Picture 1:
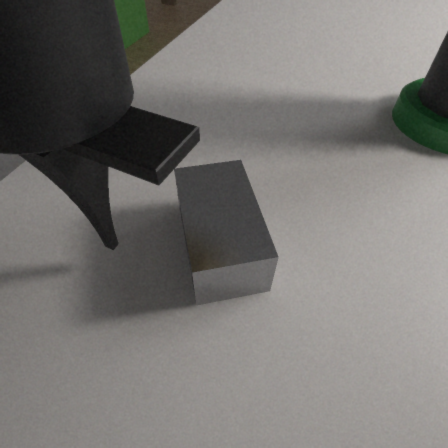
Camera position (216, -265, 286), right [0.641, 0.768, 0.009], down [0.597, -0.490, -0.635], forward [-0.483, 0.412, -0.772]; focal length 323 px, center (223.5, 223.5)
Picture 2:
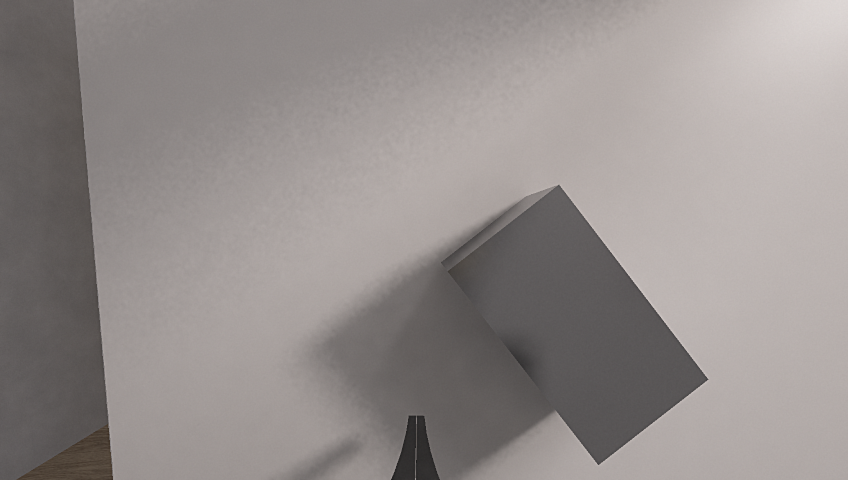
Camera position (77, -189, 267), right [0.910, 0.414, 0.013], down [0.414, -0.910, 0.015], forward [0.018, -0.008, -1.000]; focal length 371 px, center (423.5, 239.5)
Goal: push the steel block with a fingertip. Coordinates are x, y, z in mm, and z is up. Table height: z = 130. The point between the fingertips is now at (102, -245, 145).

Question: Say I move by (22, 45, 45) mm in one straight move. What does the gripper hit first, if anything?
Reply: Nothing

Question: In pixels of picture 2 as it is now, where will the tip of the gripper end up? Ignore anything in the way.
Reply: (602, 376)
